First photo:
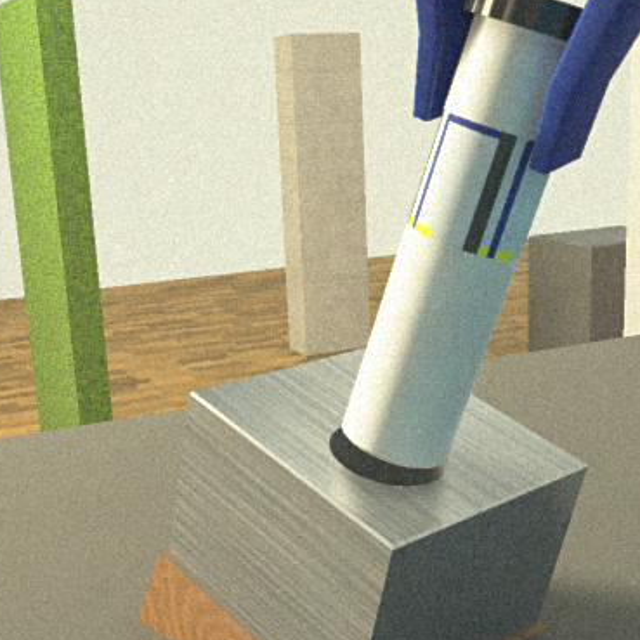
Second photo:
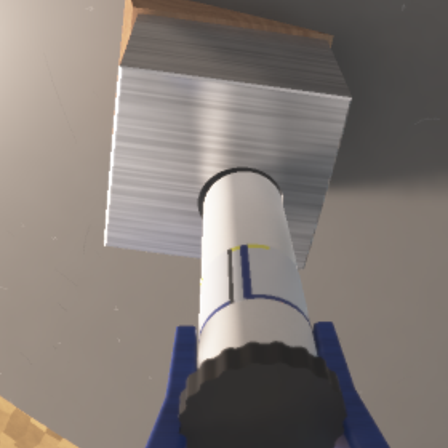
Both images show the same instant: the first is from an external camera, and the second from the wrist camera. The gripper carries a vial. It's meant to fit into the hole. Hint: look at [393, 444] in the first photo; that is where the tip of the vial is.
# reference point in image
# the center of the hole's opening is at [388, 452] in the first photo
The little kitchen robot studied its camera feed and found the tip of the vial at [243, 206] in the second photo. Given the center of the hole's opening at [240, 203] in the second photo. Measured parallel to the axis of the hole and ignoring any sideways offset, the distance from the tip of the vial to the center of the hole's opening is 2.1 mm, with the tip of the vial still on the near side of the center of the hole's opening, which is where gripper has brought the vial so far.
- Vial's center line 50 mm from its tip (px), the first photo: [467, 227]
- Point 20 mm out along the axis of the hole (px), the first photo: [406, 372]
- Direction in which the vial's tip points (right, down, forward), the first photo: [-0.28, 0.90, 0.33]
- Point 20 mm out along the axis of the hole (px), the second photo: [242, 243]
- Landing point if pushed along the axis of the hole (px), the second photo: [242, 202]
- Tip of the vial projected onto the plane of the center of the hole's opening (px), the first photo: [391, 453]
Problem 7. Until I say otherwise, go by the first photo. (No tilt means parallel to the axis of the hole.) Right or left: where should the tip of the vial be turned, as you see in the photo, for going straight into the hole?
right
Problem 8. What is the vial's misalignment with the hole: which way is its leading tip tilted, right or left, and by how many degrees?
Left, 6 degrees
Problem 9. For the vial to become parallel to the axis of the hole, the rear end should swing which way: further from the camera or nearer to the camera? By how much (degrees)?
Nearer, 9 degrees
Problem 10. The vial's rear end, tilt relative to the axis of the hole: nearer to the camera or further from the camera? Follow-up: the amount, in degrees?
Further, 9 degrees
